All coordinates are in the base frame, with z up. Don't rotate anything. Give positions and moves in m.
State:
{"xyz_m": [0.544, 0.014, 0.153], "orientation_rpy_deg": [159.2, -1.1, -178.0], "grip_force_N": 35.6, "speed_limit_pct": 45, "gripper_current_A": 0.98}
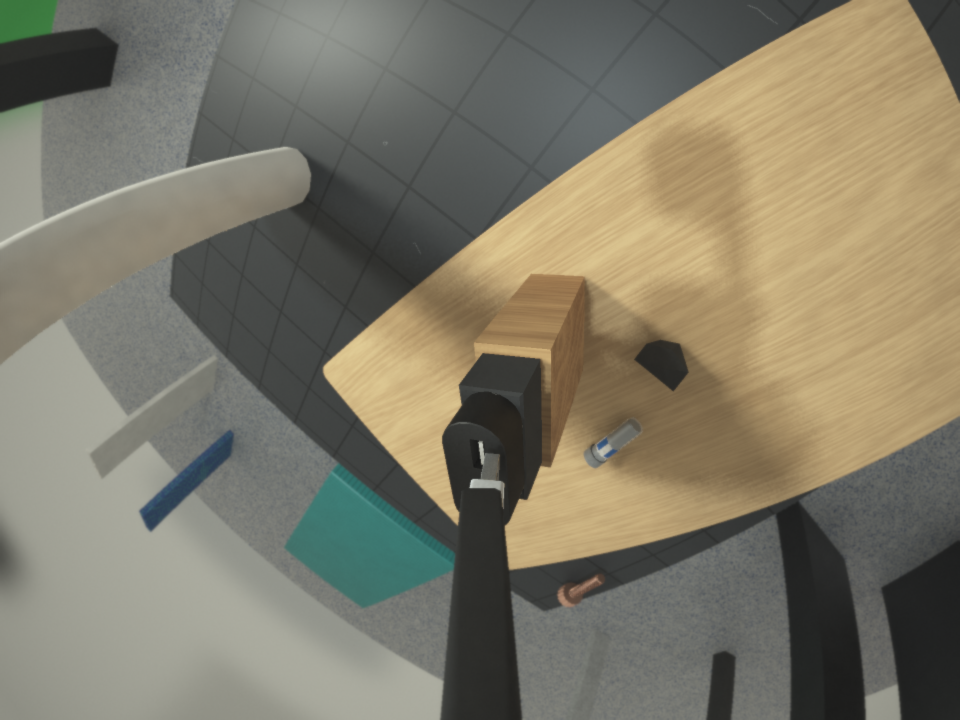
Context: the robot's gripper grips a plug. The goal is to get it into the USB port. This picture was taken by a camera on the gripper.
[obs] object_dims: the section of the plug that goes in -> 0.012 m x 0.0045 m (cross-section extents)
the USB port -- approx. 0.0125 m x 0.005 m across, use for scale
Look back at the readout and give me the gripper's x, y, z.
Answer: [0.544, 0.014, 0.153]
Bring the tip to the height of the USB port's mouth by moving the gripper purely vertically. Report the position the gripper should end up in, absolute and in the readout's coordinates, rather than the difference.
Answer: [0.544, 0.014, 0.150]
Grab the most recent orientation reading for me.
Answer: [159.2, -1.1, -178.0]
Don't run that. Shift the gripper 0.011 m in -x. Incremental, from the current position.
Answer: [-0.011, 0.000, 0.000]
